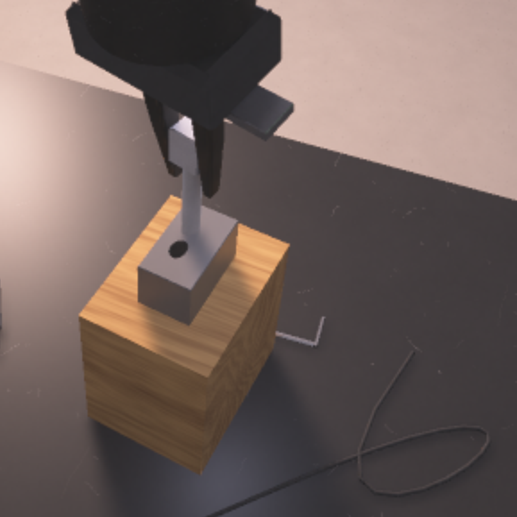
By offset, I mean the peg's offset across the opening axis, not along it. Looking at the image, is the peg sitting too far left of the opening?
No
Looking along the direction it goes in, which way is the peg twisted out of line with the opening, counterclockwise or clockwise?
It's twisted 11° clockwise out of line.
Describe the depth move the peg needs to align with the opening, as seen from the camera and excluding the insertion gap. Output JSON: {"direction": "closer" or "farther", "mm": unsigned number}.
{"direction": "closer", "mm": 14.0}
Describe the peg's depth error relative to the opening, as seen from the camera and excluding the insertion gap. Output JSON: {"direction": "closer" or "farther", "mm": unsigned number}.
{"direction": "farther", "mm": 14.0}
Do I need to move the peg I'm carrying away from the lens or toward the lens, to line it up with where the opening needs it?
I need to move it toward the lens.
